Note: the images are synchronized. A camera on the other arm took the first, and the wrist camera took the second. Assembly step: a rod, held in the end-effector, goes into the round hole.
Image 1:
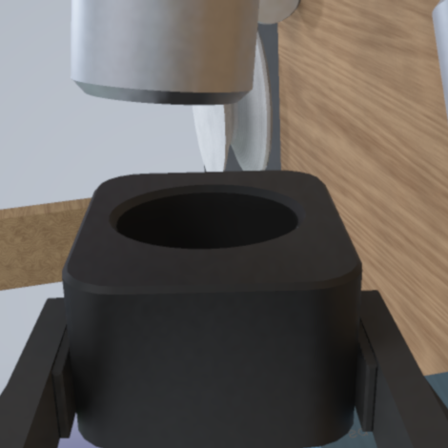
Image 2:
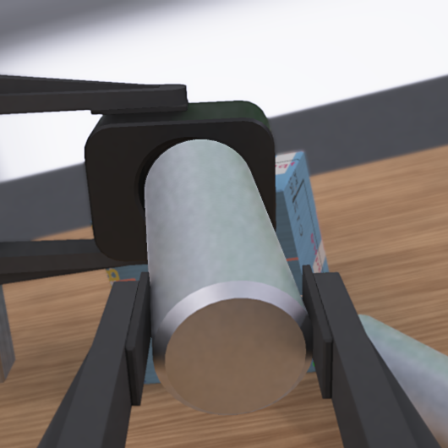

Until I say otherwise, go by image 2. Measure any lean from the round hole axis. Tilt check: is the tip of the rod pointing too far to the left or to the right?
left
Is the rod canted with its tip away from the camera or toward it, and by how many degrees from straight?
Tip toward the camera, 4.3°
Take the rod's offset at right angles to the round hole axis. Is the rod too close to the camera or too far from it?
Too close
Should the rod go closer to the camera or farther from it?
Farther
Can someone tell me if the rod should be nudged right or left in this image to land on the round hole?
It should be nudged left.
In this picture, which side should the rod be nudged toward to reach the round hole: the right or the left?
It should be nudged toward the left.
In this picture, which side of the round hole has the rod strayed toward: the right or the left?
It has strayed toward the right.
